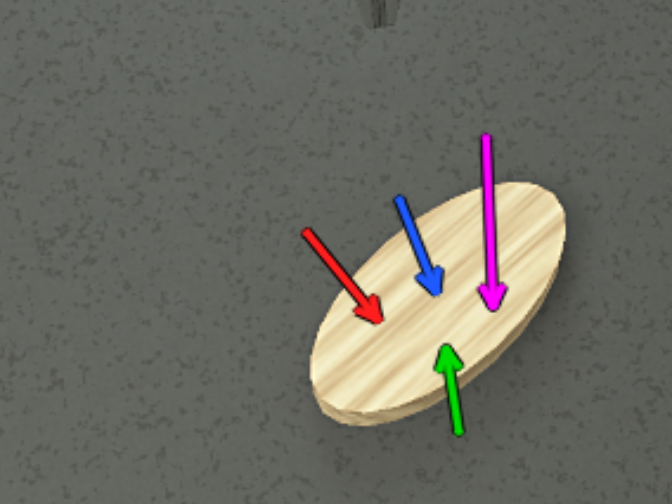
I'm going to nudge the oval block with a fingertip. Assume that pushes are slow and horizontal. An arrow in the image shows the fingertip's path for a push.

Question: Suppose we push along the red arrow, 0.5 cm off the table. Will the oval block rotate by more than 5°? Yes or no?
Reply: Yes
